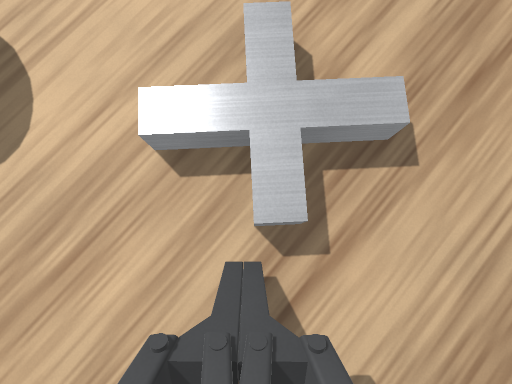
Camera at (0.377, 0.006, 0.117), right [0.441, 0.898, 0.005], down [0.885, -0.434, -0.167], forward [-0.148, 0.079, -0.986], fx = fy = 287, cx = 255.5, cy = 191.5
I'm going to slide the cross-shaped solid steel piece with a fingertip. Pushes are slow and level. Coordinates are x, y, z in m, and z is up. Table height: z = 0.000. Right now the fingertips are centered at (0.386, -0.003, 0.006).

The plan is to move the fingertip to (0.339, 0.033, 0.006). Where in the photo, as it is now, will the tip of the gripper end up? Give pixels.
(272, 126)

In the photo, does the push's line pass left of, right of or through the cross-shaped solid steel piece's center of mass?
Through it

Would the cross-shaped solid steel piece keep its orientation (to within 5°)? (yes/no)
yes

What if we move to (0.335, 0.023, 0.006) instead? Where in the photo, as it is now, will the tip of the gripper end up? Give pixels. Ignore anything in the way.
(245, 126)

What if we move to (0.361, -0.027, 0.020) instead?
(144, 241)

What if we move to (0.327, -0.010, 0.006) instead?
(165, 143)
